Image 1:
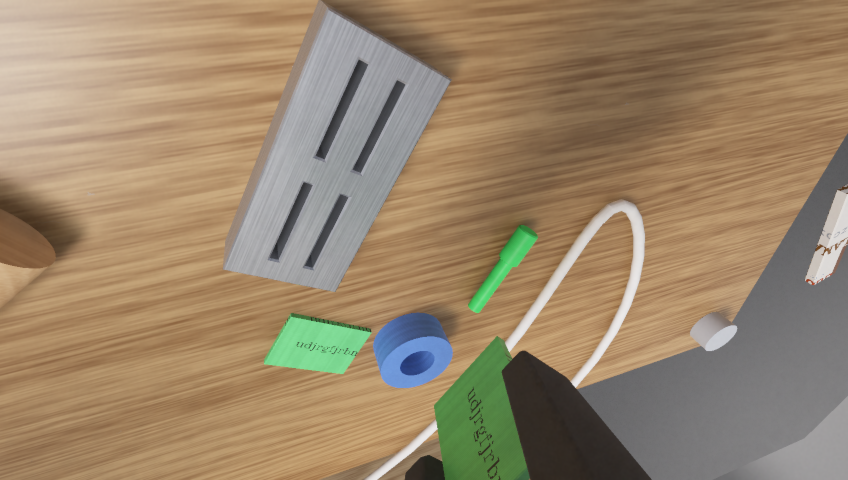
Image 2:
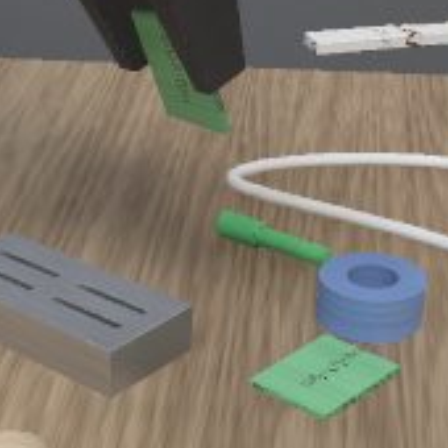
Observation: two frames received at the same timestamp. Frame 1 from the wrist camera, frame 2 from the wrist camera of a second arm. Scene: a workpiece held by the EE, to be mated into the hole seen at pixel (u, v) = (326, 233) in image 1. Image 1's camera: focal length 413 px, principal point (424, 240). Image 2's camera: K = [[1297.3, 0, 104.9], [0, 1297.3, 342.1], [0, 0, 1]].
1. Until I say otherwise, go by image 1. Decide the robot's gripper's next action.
Tilt the workpiece's tail end 9° right and 18° to the far side, pivoting on its leading end. Turn it 10° counterclockwise, as seen from its tail end. Move the workpiece 2.1 cm left and 2.4 cm to the near side. Then guide it straight in.
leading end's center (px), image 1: (467, 372)
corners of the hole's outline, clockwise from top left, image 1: (340, 195), (349, 198), (313, 268), (305, 267)
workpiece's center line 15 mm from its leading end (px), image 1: (481, 420)
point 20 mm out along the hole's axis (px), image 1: (337, 280)
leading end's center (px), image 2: (199, 123)
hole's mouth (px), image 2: (110, 297)
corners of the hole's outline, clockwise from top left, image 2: (74, 284), (80, 281), (148, 309), (142, 313)
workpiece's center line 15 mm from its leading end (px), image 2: (182, 74)
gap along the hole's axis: 4.0 cm
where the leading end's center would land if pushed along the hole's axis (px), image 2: (196, 260)
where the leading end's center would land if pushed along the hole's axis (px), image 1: (416, 268)

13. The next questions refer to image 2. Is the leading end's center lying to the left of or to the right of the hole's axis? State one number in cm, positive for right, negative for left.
+2.3

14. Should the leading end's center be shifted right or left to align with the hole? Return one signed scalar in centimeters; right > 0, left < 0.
-2.3
